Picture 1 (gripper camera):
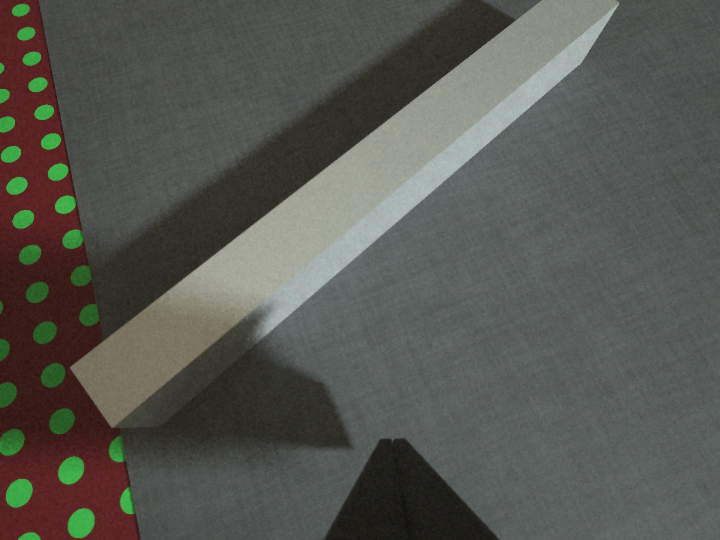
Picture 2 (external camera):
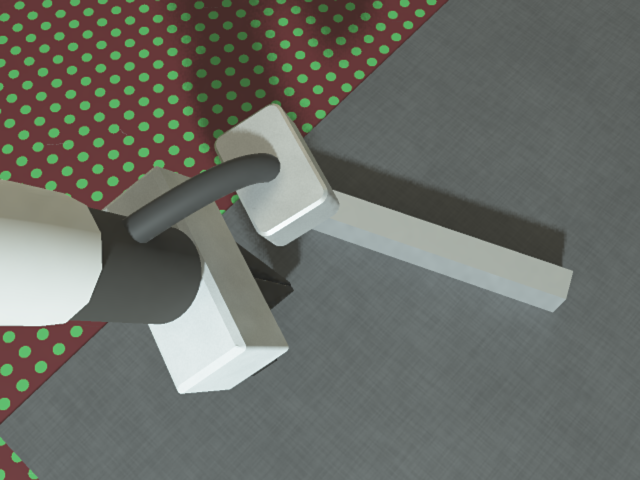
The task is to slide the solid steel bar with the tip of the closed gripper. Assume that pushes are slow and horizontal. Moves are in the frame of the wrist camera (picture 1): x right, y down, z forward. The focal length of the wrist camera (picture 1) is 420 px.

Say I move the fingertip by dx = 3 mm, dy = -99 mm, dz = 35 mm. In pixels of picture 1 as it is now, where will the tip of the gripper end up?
[391, 138]

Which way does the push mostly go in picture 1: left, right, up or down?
up

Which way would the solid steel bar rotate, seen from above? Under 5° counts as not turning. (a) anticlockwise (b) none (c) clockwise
b

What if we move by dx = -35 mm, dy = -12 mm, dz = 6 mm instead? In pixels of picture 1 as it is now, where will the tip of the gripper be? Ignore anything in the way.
[269, 409]

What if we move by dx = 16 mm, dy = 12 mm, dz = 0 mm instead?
[450, 505]
